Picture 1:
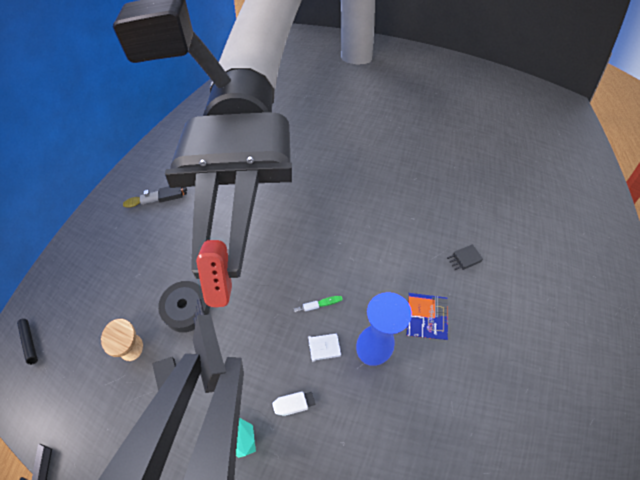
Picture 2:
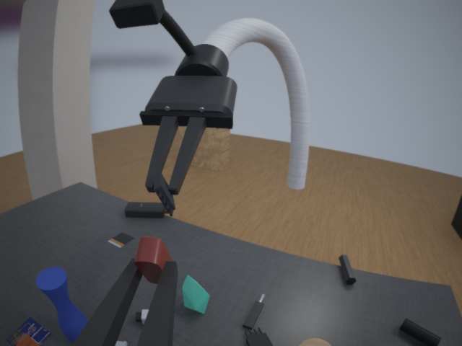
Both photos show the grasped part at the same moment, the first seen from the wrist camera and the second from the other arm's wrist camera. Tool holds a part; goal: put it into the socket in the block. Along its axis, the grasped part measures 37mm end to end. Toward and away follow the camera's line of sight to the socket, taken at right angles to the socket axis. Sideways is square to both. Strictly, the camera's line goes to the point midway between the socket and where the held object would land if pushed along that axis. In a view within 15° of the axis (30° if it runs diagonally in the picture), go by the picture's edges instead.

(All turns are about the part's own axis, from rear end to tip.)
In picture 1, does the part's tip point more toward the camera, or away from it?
away
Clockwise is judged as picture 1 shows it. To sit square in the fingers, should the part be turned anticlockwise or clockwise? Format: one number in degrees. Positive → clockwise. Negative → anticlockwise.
-24
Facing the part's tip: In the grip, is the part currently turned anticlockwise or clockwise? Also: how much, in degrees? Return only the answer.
anticlockwise, 24°
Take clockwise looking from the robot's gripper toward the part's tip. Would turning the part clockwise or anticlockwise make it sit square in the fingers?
anticlockwise
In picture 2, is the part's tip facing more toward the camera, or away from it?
toward
